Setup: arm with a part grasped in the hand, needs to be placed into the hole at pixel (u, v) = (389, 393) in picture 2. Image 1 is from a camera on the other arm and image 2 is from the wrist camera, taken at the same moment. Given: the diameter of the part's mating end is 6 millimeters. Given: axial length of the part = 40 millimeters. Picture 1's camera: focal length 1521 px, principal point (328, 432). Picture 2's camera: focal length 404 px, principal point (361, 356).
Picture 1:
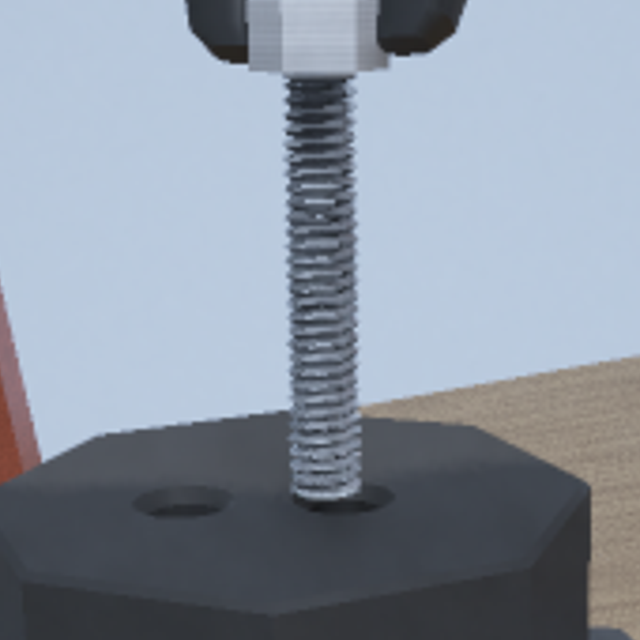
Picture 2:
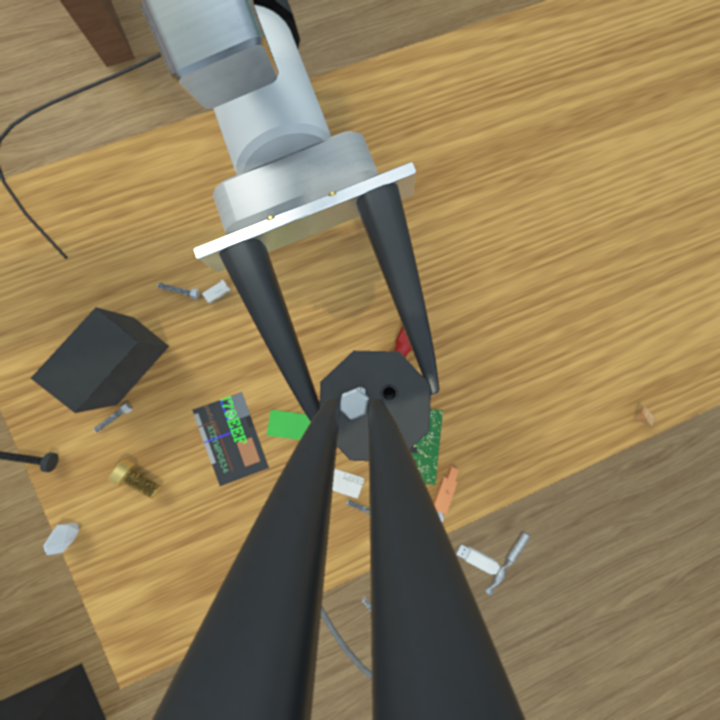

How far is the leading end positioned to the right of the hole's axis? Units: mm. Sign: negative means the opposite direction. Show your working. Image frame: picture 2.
Leading end at (360, 393), hole at (389, 393)
Gap along the axis ≈ 2.3 mm
Pushed straight in, it lands at (360, 393)
Its miss has a component of 29.0 px to the left
Scale that way ≈ 2.18 px/mm
Offset = 29.0 / 2.18 = 13.3 mm
Final answer: -13.3
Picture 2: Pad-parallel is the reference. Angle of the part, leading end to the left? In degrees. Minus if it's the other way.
-2
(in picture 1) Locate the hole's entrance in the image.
(183, 501)
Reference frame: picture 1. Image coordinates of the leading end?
(325, 489)
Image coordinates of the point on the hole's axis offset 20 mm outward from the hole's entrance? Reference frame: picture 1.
(171, 273)
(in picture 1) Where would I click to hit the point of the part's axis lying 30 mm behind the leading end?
(319, 123)
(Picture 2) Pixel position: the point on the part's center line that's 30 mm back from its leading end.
(355, 401)
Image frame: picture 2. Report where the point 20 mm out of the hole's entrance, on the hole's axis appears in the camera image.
(390, 398)
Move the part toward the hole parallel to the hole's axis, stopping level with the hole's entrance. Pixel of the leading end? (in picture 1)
(326, 516)
